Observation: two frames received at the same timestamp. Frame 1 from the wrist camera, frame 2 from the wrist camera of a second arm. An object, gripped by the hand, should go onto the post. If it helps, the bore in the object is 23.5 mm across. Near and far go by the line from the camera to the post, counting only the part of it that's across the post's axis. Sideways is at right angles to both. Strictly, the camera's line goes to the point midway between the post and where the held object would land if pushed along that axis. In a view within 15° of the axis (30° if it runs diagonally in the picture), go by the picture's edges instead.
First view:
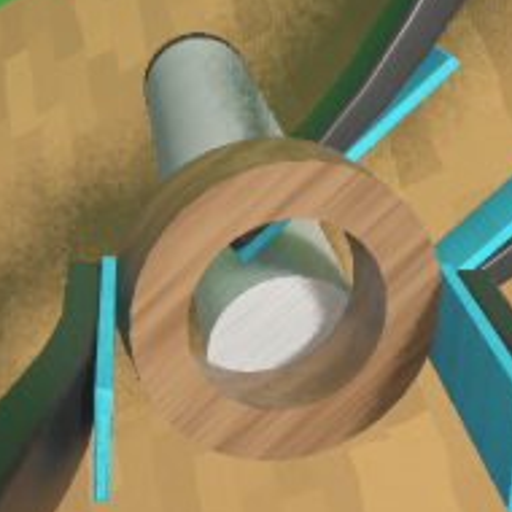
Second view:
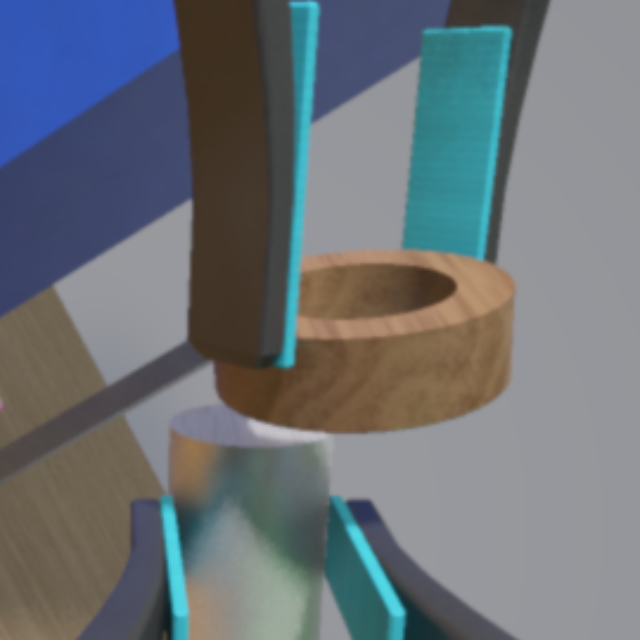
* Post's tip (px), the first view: (291, 354)
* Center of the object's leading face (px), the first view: (260, 282)
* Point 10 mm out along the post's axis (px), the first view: (302, 387)
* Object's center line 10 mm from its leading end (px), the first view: (284, 312)
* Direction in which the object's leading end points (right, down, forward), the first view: [-0.15, -0.35, 0.92]
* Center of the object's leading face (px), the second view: (359, 377)
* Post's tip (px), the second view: (251, 423)
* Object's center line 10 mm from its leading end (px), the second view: (358, 301)
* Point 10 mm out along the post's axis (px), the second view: (254, 349)
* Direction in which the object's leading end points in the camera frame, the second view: [0.11, 0.89, 0.45]
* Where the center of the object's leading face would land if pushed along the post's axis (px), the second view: (355, 434)
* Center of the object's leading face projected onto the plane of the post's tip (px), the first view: (253, 262)

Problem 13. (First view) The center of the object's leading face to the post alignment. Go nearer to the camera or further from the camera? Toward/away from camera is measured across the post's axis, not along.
Further

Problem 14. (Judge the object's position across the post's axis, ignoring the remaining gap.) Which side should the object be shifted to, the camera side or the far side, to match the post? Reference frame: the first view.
The far side, 13.9 mm.

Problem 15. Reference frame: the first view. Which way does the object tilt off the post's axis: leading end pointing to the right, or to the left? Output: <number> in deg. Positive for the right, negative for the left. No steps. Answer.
-8.6

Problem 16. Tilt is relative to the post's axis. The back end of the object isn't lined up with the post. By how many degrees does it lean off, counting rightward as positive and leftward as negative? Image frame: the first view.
+8.6°

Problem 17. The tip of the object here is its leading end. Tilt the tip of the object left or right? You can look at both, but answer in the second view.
Left

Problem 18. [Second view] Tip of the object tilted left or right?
Right
